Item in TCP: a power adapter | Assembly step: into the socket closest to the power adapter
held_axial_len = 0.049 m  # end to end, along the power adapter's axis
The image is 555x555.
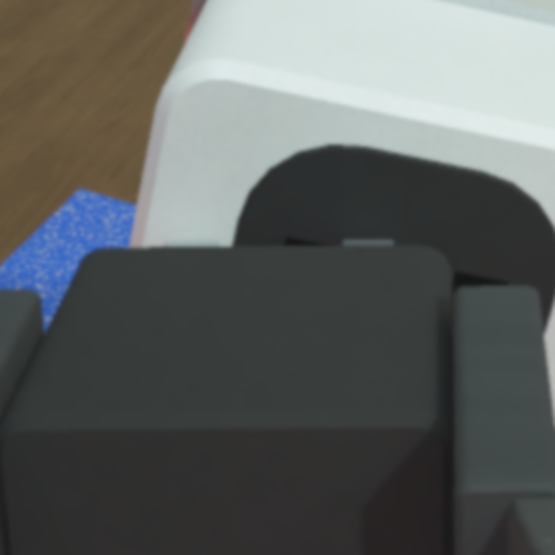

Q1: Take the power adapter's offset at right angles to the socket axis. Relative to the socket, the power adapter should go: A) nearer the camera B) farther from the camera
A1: B
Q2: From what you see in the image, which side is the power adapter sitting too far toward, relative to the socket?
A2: The left
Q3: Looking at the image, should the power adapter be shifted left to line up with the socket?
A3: No
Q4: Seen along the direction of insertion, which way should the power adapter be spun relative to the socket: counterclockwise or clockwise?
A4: It should be spun clockwise.
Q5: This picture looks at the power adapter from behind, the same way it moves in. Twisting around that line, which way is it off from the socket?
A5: Counterclockwise.
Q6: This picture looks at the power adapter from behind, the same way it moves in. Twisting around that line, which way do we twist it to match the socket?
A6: Clockwise.
